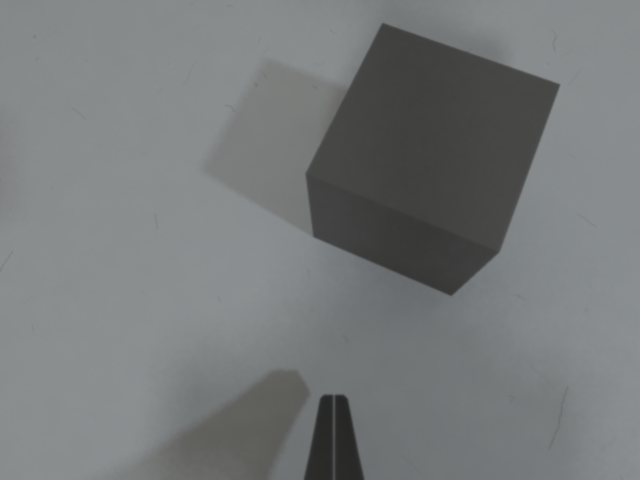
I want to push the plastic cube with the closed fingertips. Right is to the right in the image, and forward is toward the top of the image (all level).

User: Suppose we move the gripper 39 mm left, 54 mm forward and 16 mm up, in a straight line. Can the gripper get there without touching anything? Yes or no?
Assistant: Yes
